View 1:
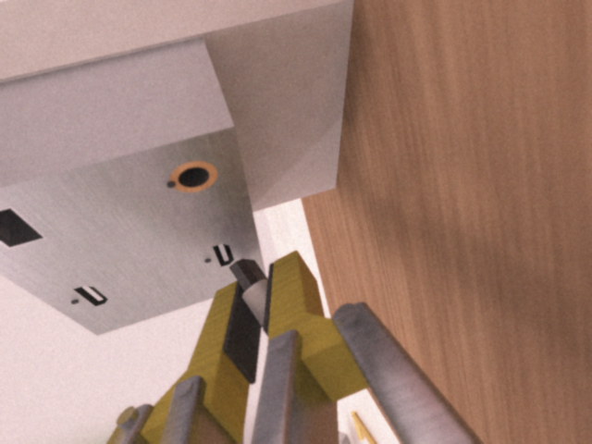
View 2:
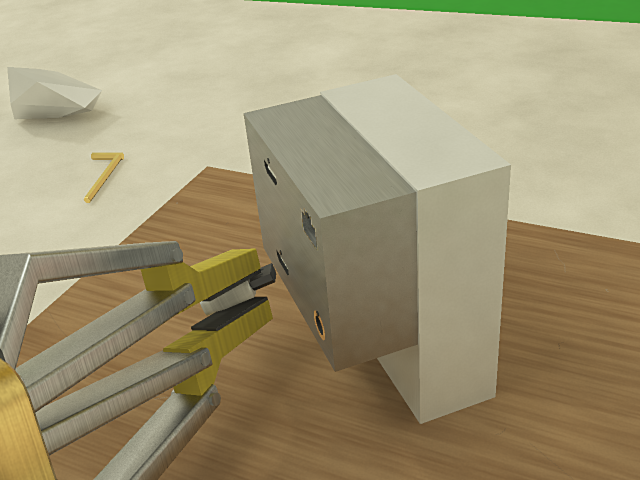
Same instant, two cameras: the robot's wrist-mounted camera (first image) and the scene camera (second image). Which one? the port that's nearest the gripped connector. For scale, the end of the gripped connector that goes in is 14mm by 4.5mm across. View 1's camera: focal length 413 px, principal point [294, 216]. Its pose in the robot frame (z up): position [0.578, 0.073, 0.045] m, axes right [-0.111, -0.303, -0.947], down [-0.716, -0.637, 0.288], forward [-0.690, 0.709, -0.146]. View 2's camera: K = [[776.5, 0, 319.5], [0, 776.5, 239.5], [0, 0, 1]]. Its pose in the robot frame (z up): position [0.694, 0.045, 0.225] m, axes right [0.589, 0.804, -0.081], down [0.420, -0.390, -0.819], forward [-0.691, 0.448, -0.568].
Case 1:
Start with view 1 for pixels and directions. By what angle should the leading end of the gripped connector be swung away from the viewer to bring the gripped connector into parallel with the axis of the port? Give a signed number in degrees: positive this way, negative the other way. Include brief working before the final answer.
Leading end at [243, 263]
10 mm back along its center line: [261, 289]
If it were straight, that would be at [251, 292]
The difference has a component of 2.4 px away from the viewer
At about 1.29 px/mm, that's 2.4 / 1.29 = 1.9 mm
Its rear end leans asin(1.9 / 10) = 11° that way, so its leading end points toward the viewer
Answer: 11
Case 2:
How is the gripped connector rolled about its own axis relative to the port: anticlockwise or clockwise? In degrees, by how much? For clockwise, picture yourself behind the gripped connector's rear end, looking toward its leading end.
22° anticlockwise
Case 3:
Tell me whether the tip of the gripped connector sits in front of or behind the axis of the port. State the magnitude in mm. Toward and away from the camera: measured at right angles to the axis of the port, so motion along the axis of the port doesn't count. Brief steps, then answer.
View 1: leading end at [243, 263], port at [224, 255]
View 2: leading end at [273, 273], port at [282, 263]
Let g be the gap along the axis, d the offset away from view 1's camera, and s the offset to the right in view 1
s ≈ 4.8 mm
In view 1 it looks 4.0 mm out along the axis: 0.88 g + 0.47 d - 0.01 s = 4.0
In view 2 it looks 2.6 mm across the axis (down is positive): -0.62 d + 0.78 s = 2.6
Solving: g = 3.6 mm, d = 1.8 mm
Answer: 1.8 mm behind
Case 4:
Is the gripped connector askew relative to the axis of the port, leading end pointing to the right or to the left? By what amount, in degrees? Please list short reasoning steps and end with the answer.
Leading end at [243, 263]
10 mm back along its center line: [261, 289]
If it were straight, that would be at [251, 292]
The difference has a component of 10.1 px to the right
At about 3.38 px/mm, that's 10.1 / 3.38 = 3.0 mm
Its rear end leans asin(3.0 / 10) = 17° that way, so its leading end points to the left
Answer: 17° left
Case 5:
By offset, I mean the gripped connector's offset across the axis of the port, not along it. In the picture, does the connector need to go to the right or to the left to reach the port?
It needs to go to the left.
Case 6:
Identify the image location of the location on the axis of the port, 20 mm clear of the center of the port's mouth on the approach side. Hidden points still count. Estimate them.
[241, 315]
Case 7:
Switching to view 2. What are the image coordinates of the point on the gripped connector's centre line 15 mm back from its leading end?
[238, 287]
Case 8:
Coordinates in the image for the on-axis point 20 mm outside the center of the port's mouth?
[232, 278]
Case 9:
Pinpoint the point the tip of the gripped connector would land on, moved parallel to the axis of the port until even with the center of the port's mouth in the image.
[282, 270]
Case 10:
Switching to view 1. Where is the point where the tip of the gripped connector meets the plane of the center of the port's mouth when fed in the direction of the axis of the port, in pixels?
[240, 253]
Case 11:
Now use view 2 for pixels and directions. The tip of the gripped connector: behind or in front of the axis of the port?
behind
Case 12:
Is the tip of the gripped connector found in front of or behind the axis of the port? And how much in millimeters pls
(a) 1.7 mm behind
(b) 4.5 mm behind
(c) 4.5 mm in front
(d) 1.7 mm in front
b
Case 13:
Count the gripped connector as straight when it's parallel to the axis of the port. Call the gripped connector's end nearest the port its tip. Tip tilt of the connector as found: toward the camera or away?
As found, the tip is tilted 20° toward the camera.
